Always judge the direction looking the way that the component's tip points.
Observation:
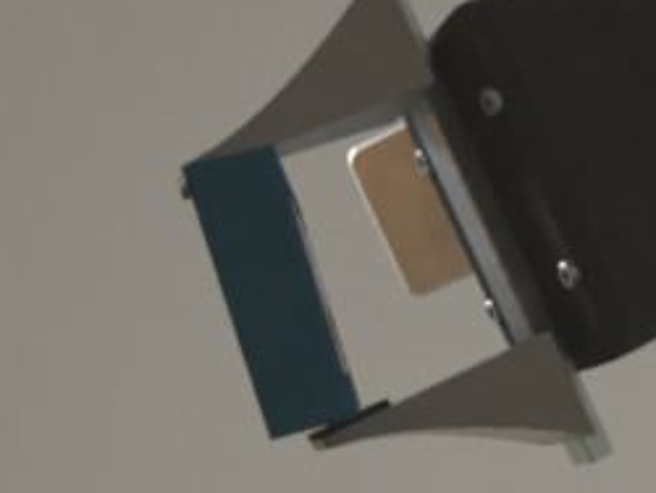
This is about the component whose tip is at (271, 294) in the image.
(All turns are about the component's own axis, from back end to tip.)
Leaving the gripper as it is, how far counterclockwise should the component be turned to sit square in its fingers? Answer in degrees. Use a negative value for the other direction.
-10
